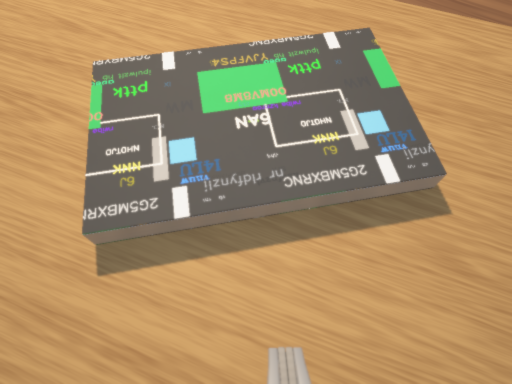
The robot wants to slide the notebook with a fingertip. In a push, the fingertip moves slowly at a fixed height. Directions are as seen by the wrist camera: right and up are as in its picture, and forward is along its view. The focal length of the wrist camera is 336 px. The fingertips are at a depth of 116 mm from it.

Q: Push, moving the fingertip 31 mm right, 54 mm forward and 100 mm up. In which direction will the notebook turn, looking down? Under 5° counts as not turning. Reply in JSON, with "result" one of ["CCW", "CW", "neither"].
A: {"result": "CCW"}
